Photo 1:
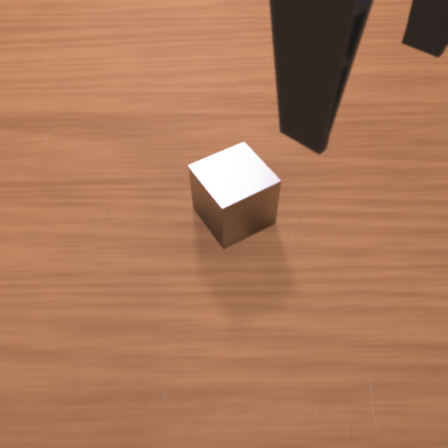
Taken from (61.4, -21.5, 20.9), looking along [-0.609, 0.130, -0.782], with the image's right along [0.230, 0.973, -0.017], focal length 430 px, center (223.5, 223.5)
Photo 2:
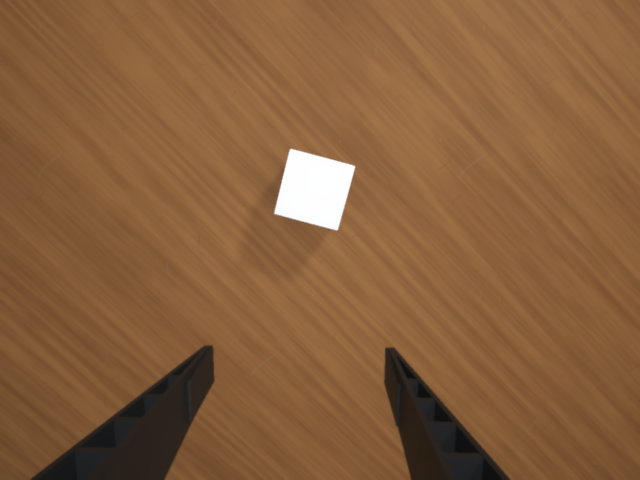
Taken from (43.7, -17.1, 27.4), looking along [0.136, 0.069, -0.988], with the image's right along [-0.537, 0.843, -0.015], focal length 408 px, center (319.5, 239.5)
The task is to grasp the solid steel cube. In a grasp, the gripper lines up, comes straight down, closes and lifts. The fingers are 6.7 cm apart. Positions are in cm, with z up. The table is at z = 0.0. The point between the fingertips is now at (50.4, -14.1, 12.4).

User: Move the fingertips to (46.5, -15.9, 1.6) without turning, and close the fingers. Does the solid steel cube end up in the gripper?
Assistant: No.

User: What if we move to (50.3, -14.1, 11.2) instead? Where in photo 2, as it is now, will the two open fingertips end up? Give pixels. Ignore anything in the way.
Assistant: (222, 349) and (381, 351)

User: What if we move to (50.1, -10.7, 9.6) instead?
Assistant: (295, 370) and (440, 372)
